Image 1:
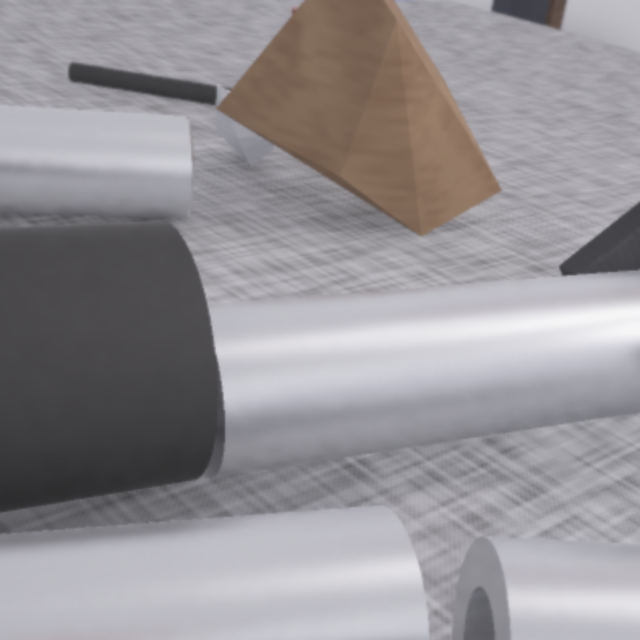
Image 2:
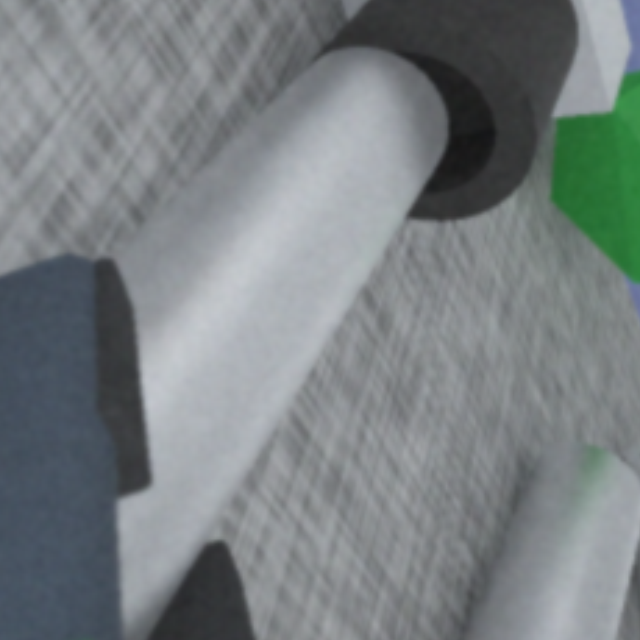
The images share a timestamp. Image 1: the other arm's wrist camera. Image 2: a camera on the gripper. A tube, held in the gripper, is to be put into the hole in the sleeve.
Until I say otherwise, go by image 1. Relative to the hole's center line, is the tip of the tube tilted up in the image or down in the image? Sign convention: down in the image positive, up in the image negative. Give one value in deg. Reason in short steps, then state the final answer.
Tip at (199,392)
50 mm back along its center line: (465,361)
If it were straight, that would be at (456,360)
The difference has a component of 1.9 px down in the image
At about 5.42 px/mm, that's 1.9 / 5.42 = 0.4 mm
Its tail end leans asin(0.4 / 50) = 0° that way
Answer: 0
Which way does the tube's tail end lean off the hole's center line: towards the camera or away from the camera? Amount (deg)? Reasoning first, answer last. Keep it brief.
Tip at (199,392)
50 mm back along its center line: (465,361)
If it were straight, that would be at (456,360)
The difference has a component of 9.2 px towards the camera
At about 2.98 px/mm, that's 9.2 / 2.98 = 3.1 mm
Its tail end leans asin(3.1 / 50) = 4° that way, so its tip points away from the camera
Answer: towards, 4°
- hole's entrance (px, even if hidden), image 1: (173,353)
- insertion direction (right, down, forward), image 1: [-0.88, 0.14, -0.45]
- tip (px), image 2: (366,119)
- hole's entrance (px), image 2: (409,124)
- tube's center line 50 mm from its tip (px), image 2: (247,265)
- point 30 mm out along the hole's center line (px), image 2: (351,213)
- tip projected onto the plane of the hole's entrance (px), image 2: (373,110)
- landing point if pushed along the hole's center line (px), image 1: (178,394)
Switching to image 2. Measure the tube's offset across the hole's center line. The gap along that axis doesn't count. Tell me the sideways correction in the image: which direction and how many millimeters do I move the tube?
Right, 6.6 mm
